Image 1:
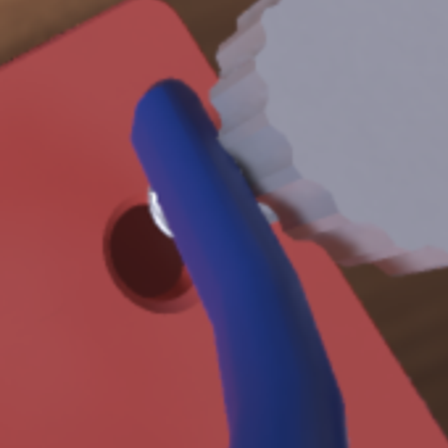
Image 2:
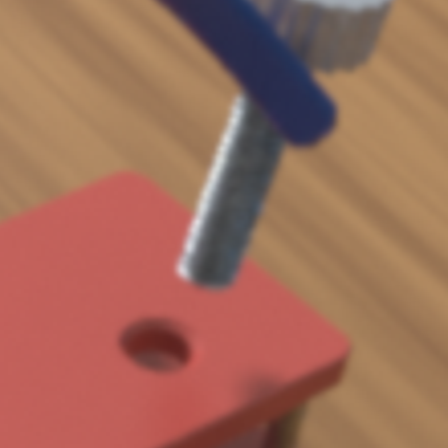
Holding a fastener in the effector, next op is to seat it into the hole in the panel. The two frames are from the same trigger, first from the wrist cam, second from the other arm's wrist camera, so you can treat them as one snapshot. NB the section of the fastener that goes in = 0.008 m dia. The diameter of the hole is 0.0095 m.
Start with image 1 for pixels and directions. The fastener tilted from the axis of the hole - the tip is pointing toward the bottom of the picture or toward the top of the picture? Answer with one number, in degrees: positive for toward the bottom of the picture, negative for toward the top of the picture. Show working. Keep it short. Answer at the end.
Tip at (188, 203)
30 mm back along its center line: (331, 132)
If it were straight, that would be at (365, 202)
The difference has a component of 69.5 px toward the top of the picture
At about 15.26 px/mm, that's 69.5 / 15.26 = 4.6 mm
Its tail end leans asin(4.6 / 30) = 9° that way, so its tip points toward the bottom of the picture
Final answer: +9
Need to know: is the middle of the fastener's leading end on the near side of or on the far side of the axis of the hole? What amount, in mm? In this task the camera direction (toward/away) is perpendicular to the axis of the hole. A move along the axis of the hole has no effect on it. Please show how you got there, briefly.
Image 1: tip at (188, 203), hole at (159, 251)
Image 2: tip at (206, 274), hole at (160, 344)
Let g be the gap along the axis, d the offset away from image 1's camera, and s the offset downward in image 1
s ≈ -4.7 mm
In image 1 it looks 2.8 mm out along the axis: 0.36 g + 0.93 d + 0.05 s = 2.8
In image 2 it looks 9.6 mm out along the axis: 0.79 g - 0.59 d - 0.19 s = 9.6
Solving: g = 10.4 mm, d = -0.8 mm
Final answer: near side, 0.8 mm
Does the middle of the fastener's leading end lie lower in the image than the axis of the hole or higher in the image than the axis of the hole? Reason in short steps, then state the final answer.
Tip at (188, 203), hole at (159, 251)
Gap along the axis ≈ 10.5 mm
Pushed straight in, it lands at (147, 203)
Its miss has a component of 48.5 px toward the top of the picture
Scale that way ≈ 10.4 px/mm
Offset = 48.5 / 10.4 = 4.7 mm
Final answer: higher
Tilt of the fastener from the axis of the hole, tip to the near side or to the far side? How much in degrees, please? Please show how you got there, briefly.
Tip at (188, 203)
30 mm back along its center line: (331, 132)
If it were straight, that would be at (365, 202)
The difference has a component of 21.4 px to the near side
At about 14.31 px/mm, that's 21.4 / 14.31 = 1.5 mm
Its tail end leans asin(1.5 / 30) = 3° that way, so its tip points to the far side
Final answer: far side, 3°
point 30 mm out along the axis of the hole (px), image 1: (308, 268)
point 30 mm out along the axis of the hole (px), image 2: (200, 148)
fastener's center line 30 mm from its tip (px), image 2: (285, 59)
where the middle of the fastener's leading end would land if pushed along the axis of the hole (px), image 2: (193, 339)
